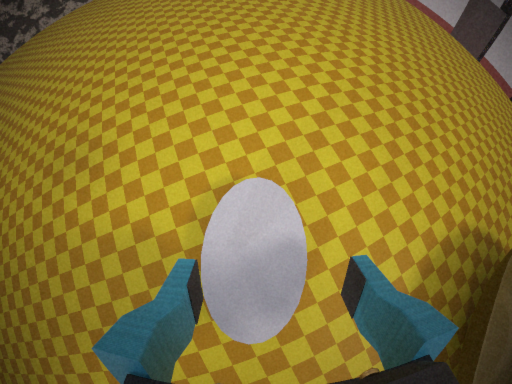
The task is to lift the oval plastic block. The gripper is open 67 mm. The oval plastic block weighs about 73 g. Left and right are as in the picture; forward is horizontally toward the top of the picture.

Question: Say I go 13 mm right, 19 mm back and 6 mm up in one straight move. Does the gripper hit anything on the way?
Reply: No
